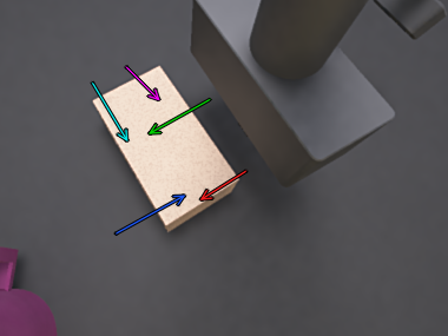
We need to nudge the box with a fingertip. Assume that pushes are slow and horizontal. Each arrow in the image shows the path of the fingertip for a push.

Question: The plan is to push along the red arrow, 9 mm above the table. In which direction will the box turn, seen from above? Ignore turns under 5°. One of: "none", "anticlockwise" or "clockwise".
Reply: clockwise
